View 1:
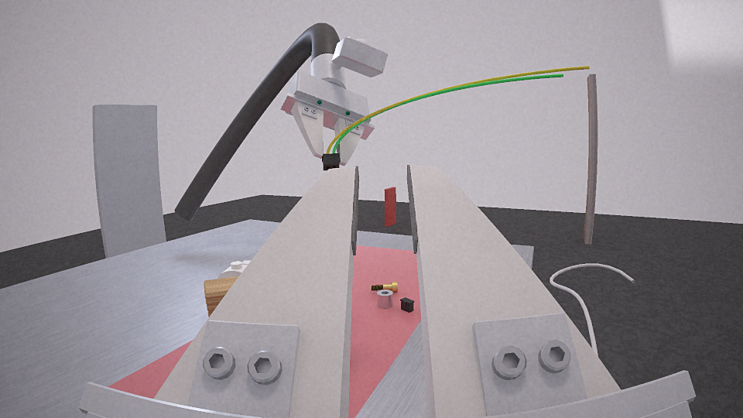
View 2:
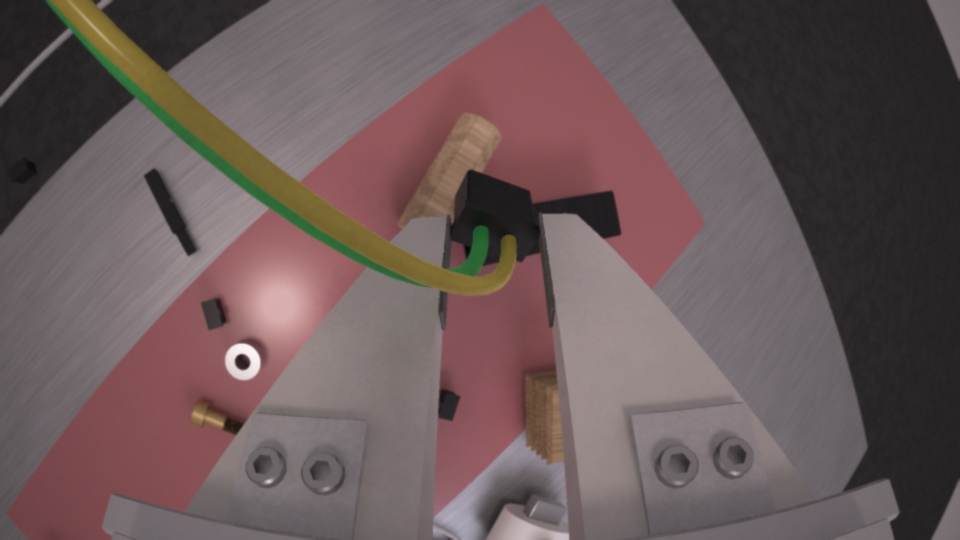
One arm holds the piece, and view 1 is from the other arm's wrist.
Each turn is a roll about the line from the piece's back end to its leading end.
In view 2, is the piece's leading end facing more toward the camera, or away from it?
away
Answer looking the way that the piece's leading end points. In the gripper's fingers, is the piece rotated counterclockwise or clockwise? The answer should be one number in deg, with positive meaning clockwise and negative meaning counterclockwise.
26
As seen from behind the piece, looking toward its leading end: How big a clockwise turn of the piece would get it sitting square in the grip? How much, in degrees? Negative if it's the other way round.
-26
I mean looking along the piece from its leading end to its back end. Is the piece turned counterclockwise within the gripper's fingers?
yes
